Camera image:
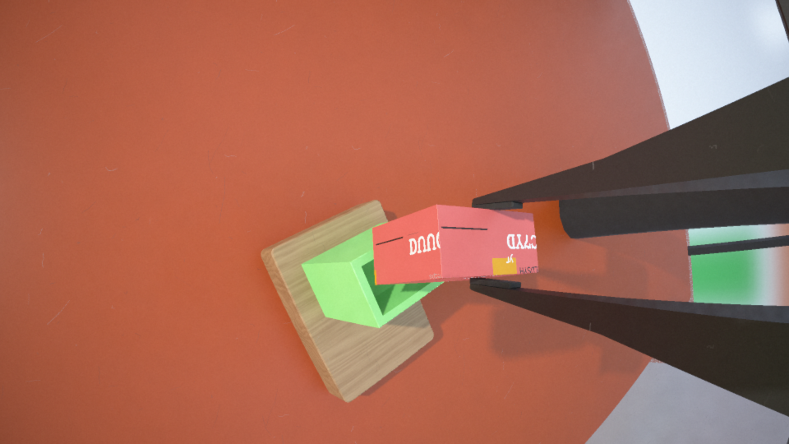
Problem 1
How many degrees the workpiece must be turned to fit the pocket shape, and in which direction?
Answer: 26° counterclockwise
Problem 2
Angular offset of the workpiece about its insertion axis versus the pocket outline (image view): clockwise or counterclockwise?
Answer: clockwise
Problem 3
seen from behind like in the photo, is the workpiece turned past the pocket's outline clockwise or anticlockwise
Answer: clockwise
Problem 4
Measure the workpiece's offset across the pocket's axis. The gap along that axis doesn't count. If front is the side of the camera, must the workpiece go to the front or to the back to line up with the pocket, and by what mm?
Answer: To the back, 2 mm.
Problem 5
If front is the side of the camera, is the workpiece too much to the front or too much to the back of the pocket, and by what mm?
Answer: Too much to the front, 2 mm.
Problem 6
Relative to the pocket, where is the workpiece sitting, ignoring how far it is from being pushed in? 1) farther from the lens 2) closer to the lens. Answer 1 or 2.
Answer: 2
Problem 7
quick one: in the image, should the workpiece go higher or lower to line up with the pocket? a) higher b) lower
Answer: b
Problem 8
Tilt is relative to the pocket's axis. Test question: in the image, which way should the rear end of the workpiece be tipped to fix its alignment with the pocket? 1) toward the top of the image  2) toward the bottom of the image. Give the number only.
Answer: 2
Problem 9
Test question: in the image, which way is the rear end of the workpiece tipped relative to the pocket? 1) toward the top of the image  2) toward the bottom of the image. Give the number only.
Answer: 1
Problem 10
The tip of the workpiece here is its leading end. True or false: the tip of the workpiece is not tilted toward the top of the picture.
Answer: True
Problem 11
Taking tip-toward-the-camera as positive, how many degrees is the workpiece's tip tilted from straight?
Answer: -5 degrees
